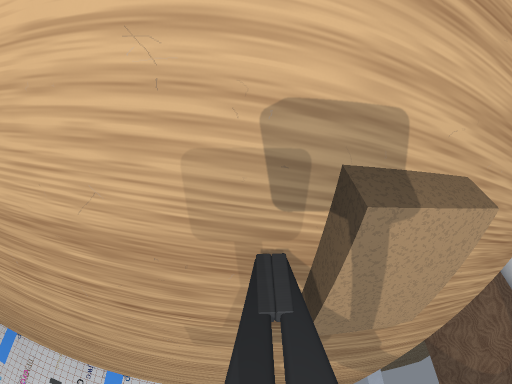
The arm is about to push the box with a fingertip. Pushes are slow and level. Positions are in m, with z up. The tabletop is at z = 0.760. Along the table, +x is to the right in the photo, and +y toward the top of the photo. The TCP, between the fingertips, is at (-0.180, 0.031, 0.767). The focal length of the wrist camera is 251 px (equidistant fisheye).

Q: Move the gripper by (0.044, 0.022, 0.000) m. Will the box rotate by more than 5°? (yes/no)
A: yes
